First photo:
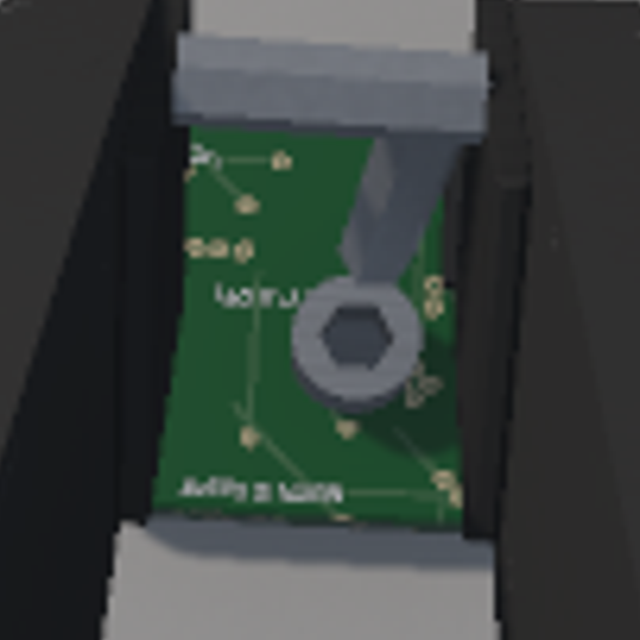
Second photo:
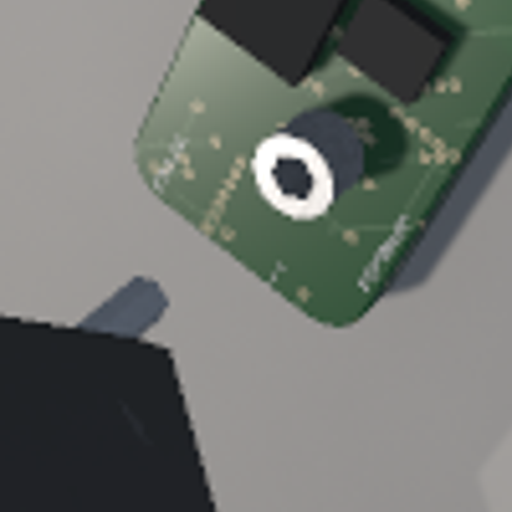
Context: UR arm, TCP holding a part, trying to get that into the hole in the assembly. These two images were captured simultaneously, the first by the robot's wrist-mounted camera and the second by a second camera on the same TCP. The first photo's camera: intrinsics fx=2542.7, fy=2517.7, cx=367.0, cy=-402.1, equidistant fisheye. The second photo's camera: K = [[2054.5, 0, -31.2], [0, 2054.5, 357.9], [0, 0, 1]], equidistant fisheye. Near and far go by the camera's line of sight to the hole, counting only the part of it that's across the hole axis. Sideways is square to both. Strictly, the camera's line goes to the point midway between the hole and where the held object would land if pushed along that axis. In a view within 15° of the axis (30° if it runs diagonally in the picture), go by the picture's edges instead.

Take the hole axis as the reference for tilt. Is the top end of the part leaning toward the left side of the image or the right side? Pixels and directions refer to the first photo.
Right side
